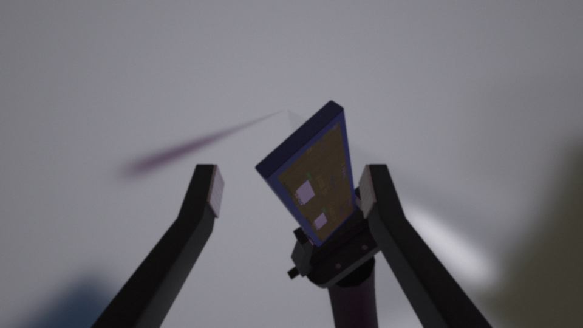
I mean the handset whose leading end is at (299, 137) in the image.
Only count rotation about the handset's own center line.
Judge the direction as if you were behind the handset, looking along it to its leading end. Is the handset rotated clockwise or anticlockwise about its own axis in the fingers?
clockwise
